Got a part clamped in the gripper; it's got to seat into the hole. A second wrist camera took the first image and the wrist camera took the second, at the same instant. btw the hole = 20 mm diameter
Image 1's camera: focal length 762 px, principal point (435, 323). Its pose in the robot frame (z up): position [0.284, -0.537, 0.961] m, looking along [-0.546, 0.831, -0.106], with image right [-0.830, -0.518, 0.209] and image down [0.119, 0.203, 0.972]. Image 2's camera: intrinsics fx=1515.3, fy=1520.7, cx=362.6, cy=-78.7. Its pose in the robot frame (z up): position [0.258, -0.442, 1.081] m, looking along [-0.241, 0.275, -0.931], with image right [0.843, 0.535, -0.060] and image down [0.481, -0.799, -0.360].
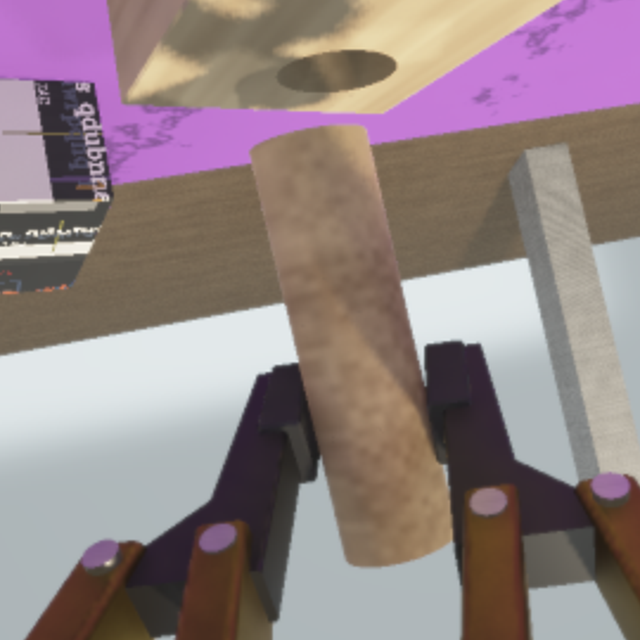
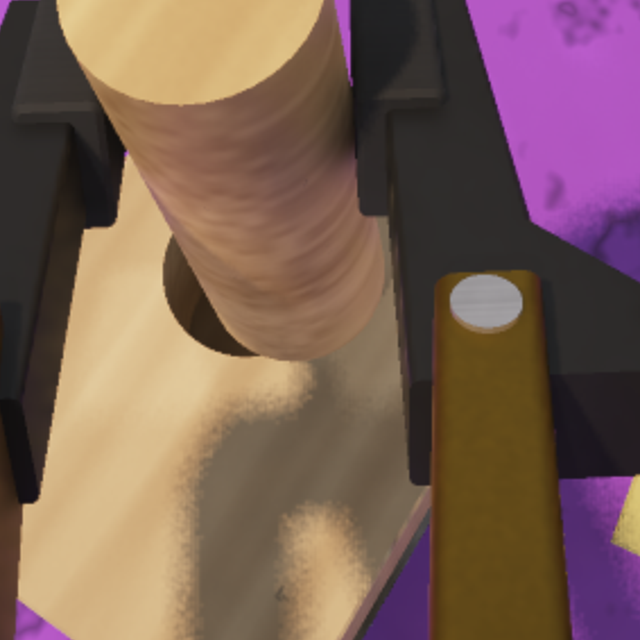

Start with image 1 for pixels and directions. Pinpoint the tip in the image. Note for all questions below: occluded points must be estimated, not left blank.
(308, 141)

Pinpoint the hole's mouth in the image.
(337, 72)

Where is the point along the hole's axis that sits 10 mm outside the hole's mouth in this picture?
(346, 132)

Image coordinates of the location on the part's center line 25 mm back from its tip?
(343, 293)

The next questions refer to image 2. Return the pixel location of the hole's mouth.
(248, 269)

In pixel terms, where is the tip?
(296, 272)

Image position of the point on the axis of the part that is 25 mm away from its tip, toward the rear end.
(267, 191)

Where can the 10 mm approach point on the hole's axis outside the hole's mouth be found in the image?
(243, 245)

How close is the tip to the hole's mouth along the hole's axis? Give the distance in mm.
11 mm

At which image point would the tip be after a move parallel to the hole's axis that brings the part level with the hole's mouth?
(299, 297)

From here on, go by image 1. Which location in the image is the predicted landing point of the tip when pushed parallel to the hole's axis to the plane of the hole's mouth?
(298, 71)

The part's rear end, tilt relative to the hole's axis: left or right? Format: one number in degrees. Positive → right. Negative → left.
+5

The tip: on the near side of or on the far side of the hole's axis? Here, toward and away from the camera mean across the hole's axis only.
near side

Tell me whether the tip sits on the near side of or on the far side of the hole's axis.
near side

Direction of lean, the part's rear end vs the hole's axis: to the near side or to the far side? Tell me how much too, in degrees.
2° to the far side

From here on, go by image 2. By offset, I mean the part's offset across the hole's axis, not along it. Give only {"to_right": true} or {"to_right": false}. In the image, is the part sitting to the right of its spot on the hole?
{"to_right": true}

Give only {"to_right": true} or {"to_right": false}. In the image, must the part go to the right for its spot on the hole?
{"to_right": false}
